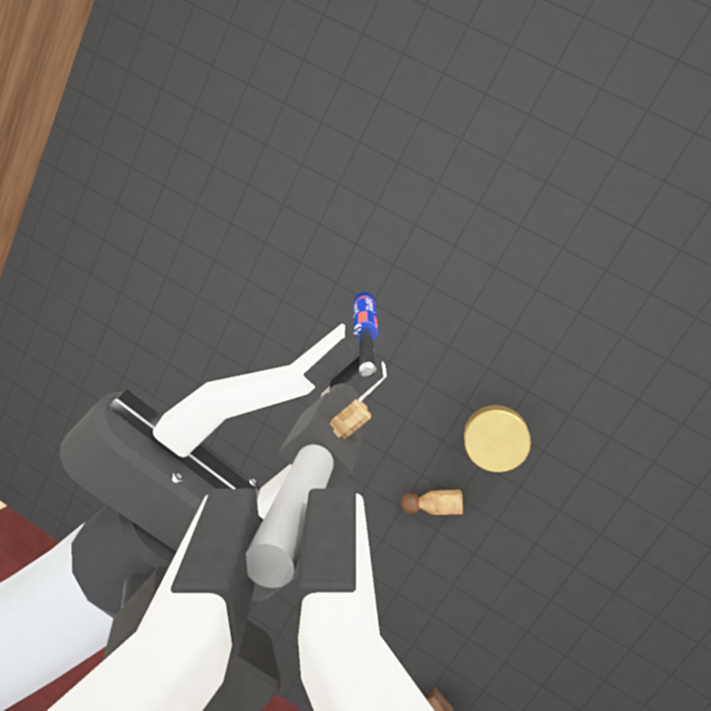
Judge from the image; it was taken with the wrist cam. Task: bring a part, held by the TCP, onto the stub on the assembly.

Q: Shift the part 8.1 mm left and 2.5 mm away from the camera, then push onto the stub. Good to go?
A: Not yet. That move goes the wrong way. Tilt the part's tail end 8° right and 7° away from the camera, pivoting on its leading end. Shift the part 8.1 mm right and 2.5 mm away from the camera. Then push it straight on.

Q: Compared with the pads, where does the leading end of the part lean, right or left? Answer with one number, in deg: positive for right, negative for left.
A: 8

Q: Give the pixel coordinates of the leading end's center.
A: [343, 398]

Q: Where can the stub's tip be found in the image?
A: [367, 371]

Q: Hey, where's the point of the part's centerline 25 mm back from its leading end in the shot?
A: [327, 433]

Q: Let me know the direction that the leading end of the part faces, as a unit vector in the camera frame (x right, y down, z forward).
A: [0.14, -0.29, 0.95]

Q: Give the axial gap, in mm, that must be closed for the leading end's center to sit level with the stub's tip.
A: 24.4 mm

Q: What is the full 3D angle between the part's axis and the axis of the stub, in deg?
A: 11°
